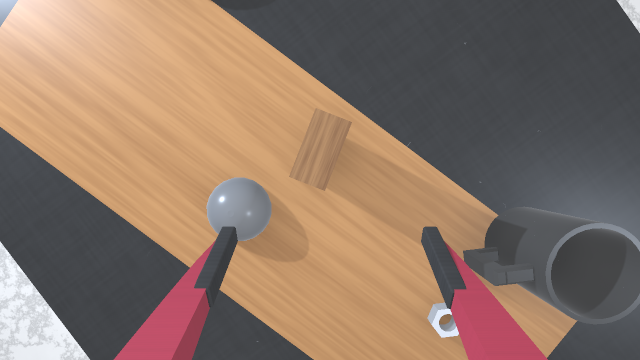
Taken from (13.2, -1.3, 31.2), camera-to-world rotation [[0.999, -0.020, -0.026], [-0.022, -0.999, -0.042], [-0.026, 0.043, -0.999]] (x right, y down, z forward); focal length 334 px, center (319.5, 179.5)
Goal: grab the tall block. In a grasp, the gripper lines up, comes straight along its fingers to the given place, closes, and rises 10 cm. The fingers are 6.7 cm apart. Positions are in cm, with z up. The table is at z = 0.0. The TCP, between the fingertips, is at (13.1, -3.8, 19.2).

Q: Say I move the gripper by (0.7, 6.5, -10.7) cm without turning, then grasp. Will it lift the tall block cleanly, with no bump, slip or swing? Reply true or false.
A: false

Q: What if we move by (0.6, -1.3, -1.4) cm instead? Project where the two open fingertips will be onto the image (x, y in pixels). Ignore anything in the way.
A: (262, 257) and (428, 258)

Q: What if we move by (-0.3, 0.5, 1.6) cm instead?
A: (214, 227) and (427, 227)

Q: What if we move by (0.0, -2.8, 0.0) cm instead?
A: (239, 308) and (422, 309)

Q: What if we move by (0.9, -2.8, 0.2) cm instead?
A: (264, 312) and (450, 313)

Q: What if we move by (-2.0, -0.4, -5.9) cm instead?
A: (229, 220) and (353, 220)

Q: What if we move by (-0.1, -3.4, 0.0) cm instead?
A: (236, 324) and (419, 326)

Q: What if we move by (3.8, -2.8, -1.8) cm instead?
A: (340, 290) and (502, 291)

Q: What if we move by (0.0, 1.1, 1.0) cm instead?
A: (227, 208) and (430, 208)
